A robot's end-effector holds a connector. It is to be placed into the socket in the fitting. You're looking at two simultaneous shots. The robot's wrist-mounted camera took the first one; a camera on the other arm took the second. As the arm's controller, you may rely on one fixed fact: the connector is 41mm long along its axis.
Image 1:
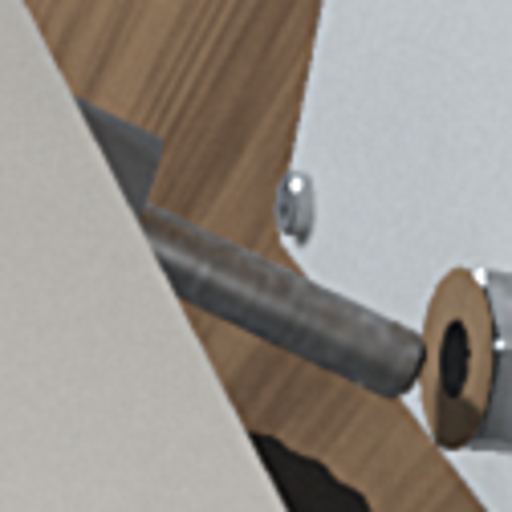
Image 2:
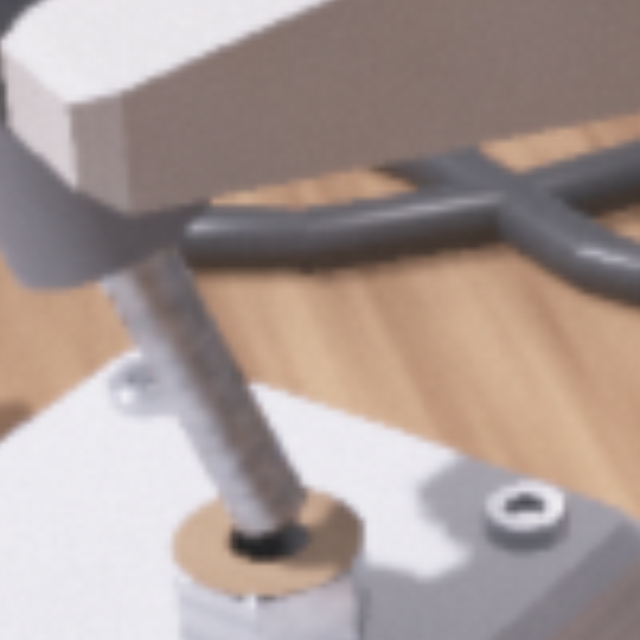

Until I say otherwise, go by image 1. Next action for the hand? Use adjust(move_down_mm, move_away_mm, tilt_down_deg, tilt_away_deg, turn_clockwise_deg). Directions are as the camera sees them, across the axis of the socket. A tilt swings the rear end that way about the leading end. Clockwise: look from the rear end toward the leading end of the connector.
adjust(-0.9, -0.8, 20, -4, 0)
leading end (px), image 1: [413, 370]
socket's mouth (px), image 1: [455, 358]
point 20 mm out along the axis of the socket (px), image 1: [97, 326]
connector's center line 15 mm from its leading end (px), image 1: [166, 251]
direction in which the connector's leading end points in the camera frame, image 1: [0.90, 0.44, 0.05]
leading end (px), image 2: [276, 517]
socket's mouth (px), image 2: [268, 539]
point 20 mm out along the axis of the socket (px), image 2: [232, 189]
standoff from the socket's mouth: 2.0 mm
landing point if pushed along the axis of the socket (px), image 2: [280, 550]
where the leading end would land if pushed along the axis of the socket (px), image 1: [448, 373]
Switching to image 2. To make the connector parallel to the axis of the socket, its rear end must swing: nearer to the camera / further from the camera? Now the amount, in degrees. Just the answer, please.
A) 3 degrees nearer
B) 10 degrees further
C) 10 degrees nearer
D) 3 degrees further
A
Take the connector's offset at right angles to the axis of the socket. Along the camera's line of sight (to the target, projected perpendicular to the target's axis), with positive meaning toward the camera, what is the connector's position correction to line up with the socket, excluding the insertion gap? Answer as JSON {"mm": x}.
{"mm": -1.1}
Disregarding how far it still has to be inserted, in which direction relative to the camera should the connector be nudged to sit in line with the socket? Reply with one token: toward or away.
away
